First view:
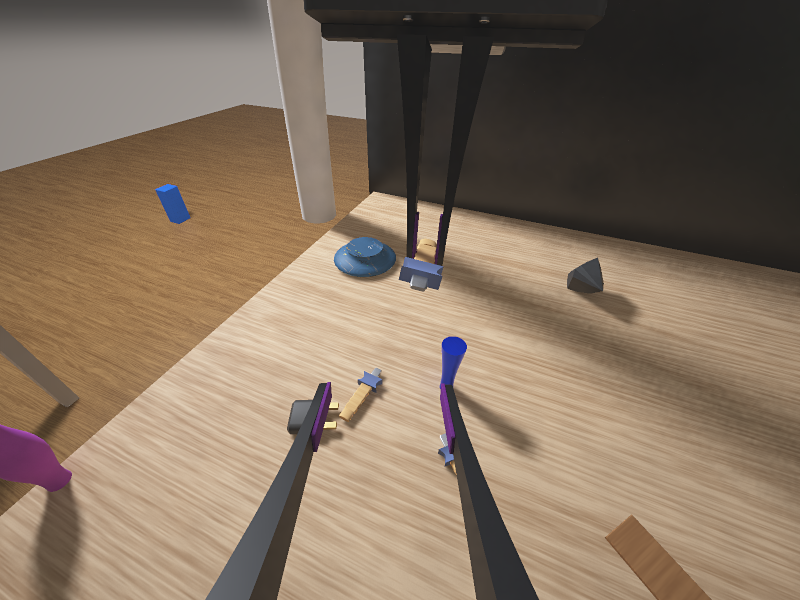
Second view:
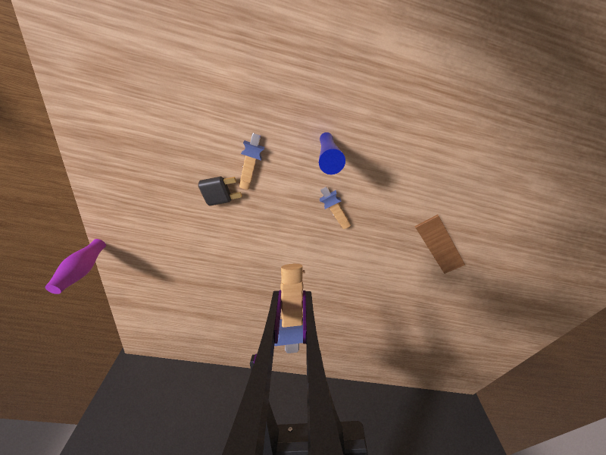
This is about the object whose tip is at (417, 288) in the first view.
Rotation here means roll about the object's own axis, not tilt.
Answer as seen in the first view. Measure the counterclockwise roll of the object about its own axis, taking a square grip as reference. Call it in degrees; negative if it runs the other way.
-9
